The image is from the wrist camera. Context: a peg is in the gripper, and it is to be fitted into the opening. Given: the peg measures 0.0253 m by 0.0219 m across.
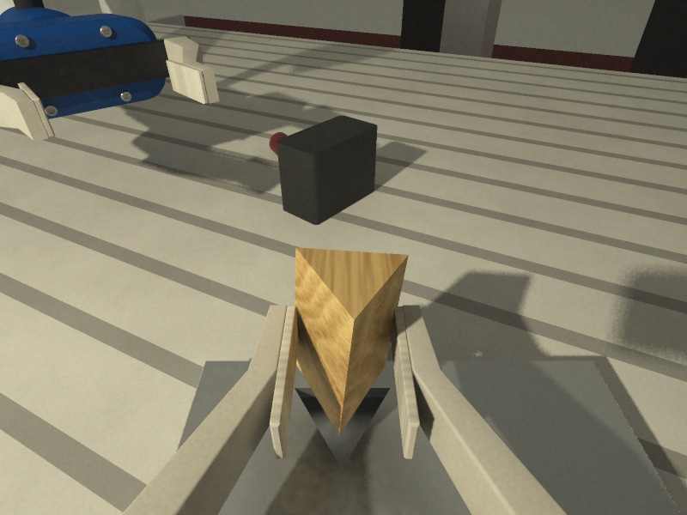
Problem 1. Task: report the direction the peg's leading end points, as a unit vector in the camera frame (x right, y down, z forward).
[-0.08, 0.80, 0.60]
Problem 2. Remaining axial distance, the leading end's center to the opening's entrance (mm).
11.9 mm
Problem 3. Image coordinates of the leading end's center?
[339, 384]
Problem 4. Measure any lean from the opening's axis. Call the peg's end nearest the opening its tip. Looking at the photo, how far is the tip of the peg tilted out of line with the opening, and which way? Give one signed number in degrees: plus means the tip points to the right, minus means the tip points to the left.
-5°
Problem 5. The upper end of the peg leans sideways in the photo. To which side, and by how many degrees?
Right, 5°
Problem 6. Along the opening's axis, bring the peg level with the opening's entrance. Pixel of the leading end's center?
[340, 411]
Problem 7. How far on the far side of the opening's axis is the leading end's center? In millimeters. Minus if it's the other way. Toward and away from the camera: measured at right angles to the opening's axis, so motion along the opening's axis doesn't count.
0.4
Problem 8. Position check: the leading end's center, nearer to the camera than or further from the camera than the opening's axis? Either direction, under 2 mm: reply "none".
none
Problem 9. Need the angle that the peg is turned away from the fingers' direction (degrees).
91
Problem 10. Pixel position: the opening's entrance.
[342, 412]
